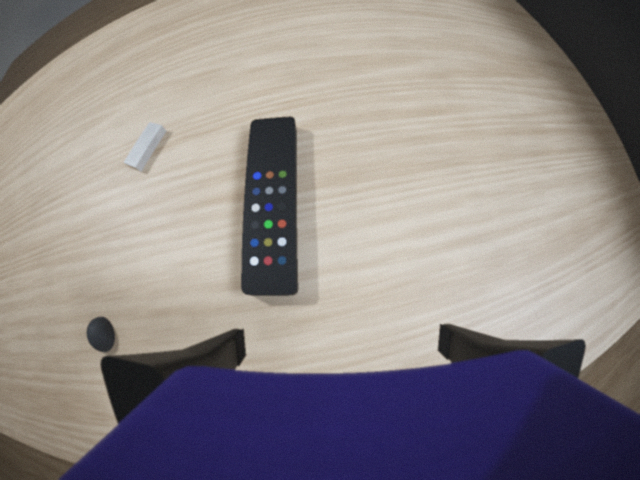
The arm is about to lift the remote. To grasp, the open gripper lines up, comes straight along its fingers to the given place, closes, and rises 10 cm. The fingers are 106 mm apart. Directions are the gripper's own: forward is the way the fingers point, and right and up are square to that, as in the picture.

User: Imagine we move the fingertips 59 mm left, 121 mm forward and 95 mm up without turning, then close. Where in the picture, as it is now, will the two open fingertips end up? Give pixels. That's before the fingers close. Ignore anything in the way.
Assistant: (219, 197) and (327, 194)

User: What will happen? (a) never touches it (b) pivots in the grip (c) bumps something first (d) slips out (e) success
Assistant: e

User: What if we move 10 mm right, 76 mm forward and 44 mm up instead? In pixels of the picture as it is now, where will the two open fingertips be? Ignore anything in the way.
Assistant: (280, 252) and (414, 250)

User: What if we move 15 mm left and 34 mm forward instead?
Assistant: (236, 322) and (397, 321)
